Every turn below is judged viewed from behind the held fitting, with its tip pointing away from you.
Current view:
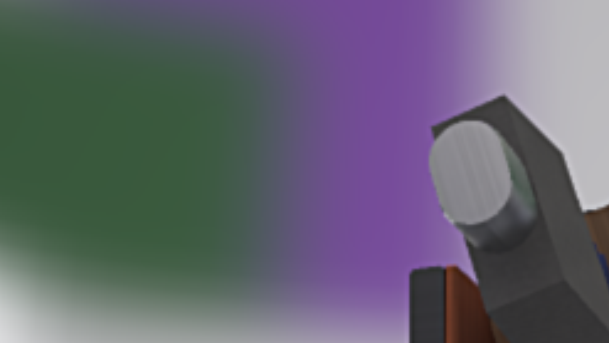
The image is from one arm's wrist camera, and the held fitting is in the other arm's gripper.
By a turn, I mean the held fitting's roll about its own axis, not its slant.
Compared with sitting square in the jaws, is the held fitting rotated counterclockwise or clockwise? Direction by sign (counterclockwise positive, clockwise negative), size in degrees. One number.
-16.1

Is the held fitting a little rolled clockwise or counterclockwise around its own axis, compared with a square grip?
clockwise
